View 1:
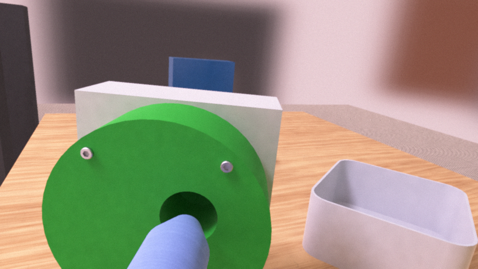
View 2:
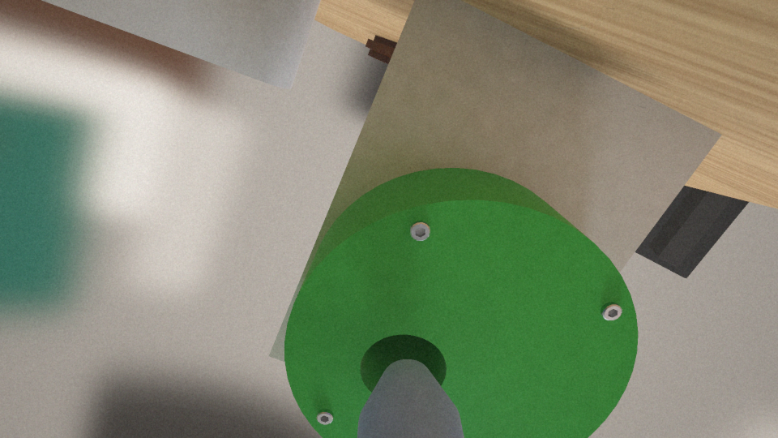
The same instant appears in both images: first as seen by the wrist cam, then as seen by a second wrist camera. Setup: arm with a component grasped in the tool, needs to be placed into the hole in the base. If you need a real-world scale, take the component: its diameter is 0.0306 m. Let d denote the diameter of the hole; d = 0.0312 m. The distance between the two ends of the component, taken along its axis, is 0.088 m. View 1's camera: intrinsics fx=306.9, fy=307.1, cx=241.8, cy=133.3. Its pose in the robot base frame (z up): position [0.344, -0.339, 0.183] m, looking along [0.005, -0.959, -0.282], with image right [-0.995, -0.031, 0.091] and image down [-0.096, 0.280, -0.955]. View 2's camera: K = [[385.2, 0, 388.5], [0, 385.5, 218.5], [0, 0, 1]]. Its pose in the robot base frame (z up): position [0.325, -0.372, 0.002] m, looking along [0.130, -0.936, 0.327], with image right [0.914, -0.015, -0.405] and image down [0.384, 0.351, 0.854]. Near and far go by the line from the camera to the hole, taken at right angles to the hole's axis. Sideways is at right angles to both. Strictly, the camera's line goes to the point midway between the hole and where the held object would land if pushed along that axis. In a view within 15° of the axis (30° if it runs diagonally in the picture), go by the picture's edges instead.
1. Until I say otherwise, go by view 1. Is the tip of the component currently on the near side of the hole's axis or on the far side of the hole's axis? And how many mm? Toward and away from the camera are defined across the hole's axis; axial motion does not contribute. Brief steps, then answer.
View 1: tip at (185, 228), hole at (188, 217)
View 2: tip at (406, 378), hole at (403, 370)
Let g be the gap along the axis, d the offset away from view 1's camera, and s the offset to the right in view 1
s ≈ 0.6 mm
In view 1 it looks 5.5 mm out along the axis: 0.55 g + 0.83 d = 5.5
In view 2 it looks 2.5 mm out along the axis: 0.67 g - 0.56 d - 0.49 s = 2.5
Solving: g = 6.2 mm, d = 2.5 mm
Answer: Far side, 2.5 mm
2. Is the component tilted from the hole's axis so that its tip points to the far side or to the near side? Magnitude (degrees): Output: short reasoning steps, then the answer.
If it were straight, the component would be seen about 35° from end-on
It's seen about 35° from end-on
Its tail end leans 35 - 35 = 0°
Answer: 0 degrees
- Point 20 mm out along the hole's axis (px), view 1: (180, 241)
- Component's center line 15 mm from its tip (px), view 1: (178, 246)
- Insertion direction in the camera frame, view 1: [0.03, -0.28, 0.96]
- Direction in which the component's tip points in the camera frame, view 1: [0.05, -0.27, 0.96]
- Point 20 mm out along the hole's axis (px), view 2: (404, 416)
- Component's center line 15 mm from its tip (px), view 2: (408, 415)
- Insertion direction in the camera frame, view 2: [0.01, -0.35, 0.94]
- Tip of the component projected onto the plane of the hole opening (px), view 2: (406, 365)
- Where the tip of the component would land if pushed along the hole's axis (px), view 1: (188, 222)
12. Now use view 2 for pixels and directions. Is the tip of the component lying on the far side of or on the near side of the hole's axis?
Near side
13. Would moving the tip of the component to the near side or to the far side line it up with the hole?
Far side
